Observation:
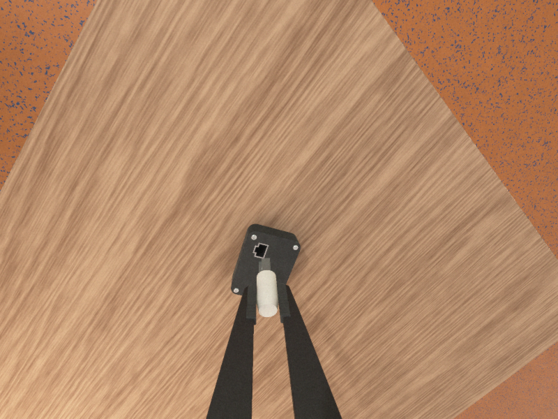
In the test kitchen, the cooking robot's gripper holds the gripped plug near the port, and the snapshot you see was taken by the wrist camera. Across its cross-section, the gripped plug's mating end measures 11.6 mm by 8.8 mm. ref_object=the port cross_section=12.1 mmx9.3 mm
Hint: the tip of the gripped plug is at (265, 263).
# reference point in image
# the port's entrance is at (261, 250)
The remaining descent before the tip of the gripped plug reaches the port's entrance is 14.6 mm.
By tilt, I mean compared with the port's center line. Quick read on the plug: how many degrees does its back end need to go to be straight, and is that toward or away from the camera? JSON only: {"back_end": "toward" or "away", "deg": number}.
{"back_end": "toward", "deg": 5}

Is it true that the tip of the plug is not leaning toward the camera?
No

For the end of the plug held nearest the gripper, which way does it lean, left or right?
left

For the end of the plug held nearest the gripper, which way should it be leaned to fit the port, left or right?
right

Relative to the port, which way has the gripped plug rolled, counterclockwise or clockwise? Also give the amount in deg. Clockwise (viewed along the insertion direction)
Counterclockwise, 18 deg

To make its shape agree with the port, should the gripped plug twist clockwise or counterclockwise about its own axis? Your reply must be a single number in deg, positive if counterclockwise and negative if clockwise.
-18

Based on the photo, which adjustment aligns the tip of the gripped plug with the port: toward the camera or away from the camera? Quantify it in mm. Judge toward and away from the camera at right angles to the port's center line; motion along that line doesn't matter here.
Toward, 3.7 mm

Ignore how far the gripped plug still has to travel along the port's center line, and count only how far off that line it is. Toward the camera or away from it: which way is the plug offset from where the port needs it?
Away

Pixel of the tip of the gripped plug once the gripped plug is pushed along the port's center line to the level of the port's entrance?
(264, 254)
